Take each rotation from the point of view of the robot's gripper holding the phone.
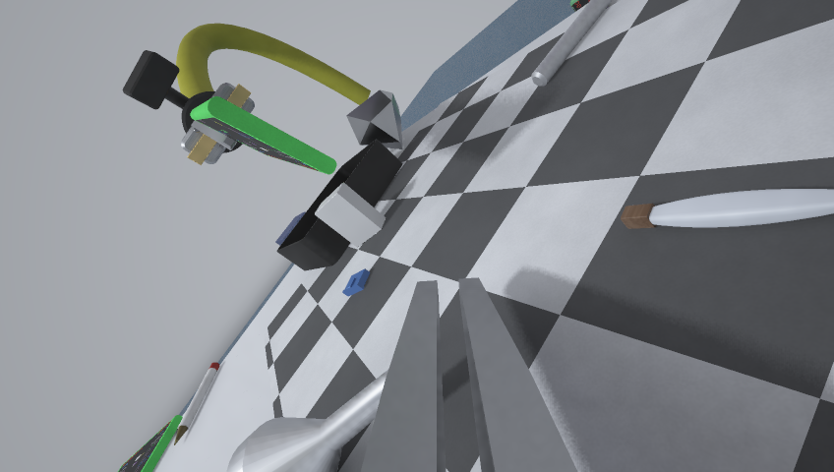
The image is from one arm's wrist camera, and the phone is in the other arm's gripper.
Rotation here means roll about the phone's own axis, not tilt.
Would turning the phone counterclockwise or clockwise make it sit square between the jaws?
Counterclockwise
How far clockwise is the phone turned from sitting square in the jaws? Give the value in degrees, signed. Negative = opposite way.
+8
